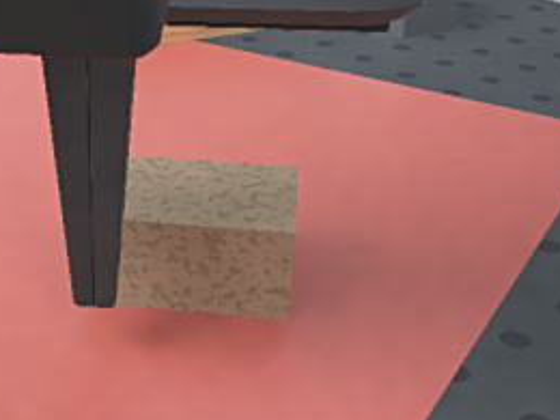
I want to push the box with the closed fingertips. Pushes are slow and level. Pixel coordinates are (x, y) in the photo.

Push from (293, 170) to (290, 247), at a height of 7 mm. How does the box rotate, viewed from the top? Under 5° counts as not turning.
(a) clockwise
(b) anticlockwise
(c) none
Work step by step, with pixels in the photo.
In the photo, it goes mostly down.
The center of mass is at (194, 233). Projected to the push's height, it's at (193, 255).
The push's line passes right of the center of mass.
Pushing down, right of the center of mass, turns it clockwise.
Answer: a
